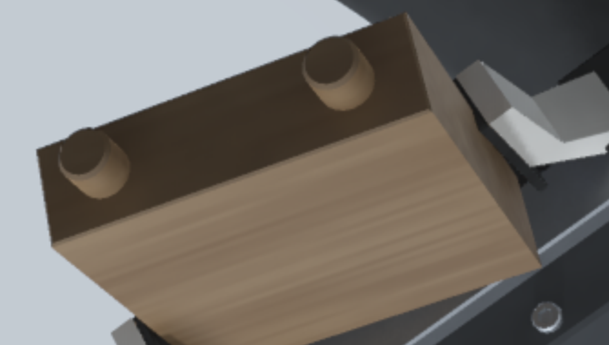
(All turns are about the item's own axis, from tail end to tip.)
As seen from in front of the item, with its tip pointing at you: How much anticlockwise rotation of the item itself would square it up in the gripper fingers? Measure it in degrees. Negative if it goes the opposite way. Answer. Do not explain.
16.6
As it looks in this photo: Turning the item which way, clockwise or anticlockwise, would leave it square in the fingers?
Anticlockwise
